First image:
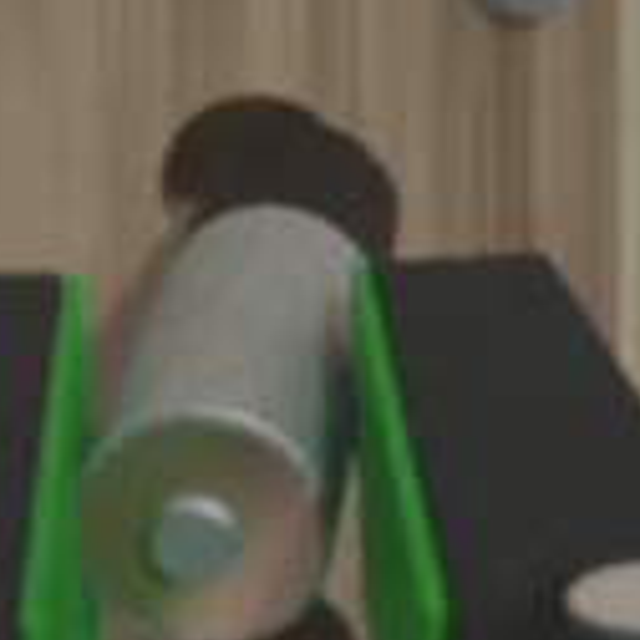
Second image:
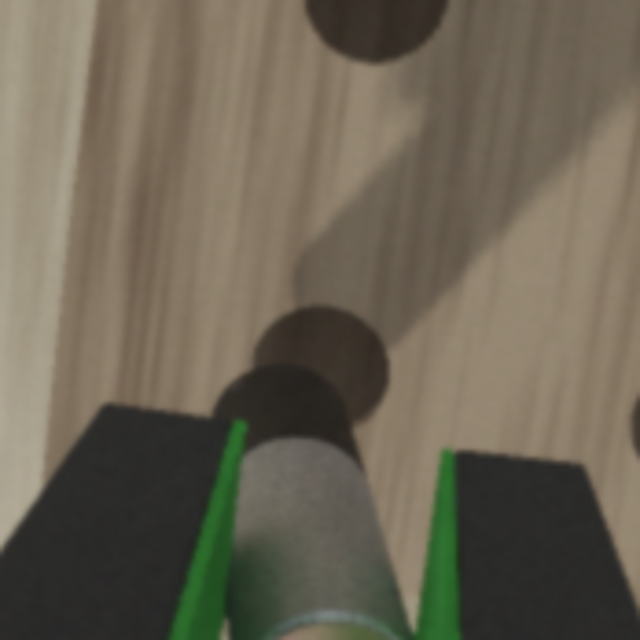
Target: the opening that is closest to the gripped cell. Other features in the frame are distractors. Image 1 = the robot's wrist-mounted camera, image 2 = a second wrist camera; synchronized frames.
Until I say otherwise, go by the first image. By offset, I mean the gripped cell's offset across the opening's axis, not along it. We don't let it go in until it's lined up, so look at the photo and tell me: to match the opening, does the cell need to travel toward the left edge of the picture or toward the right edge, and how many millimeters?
Toward the left edge, 2 mm
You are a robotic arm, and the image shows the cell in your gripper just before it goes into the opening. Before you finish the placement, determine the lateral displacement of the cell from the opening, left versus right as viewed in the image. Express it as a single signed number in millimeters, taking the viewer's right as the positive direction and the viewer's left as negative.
+2 mm
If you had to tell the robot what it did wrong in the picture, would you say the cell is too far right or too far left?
I'd say it's too far right.
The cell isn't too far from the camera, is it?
No, it isn't.
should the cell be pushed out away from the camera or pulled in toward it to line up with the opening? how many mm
pushed out away from the camera, 1 mm
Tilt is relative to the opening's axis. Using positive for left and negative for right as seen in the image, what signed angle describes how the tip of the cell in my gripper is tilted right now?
-8°
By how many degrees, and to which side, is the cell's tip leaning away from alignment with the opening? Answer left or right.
8 degrees, right
